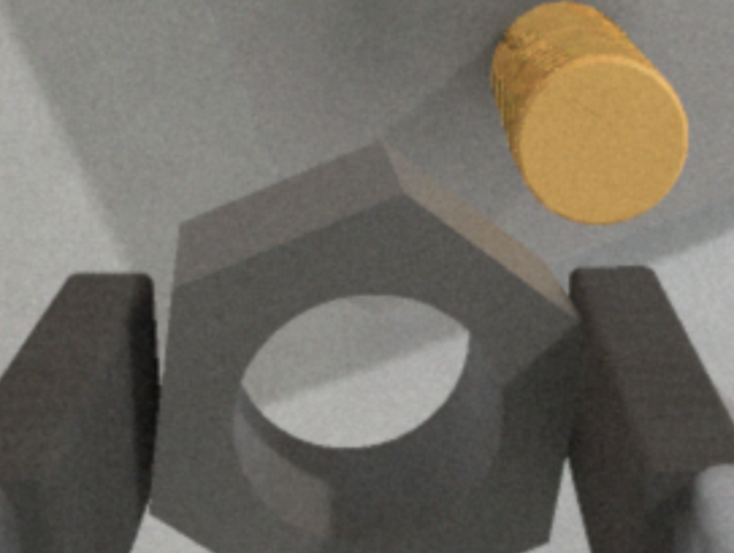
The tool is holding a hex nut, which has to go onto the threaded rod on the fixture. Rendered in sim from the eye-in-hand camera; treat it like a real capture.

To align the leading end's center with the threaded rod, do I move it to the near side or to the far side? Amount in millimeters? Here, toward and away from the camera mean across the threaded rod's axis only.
near side, 3 mm
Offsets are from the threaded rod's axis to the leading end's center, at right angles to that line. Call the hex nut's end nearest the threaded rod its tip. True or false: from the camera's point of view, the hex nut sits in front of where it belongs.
False
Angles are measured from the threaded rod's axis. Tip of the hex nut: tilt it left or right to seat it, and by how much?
Right by 6°
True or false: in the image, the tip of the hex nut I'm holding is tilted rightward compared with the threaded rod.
False
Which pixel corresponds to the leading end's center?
x=351, y=340
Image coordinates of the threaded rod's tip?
x=602, y=144
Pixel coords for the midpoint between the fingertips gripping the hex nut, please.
x=363, y=364
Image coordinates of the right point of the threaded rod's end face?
x=683, y=127
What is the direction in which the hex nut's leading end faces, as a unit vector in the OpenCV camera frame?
[-0.12, -0.31, 0.94]
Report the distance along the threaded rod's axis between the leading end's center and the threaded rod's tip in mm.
35 mm
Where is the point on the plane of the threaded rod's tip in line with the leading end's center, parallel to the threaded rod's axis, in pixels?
x=362, y=224
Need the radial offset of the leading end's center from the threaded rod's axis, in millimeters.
28 mm
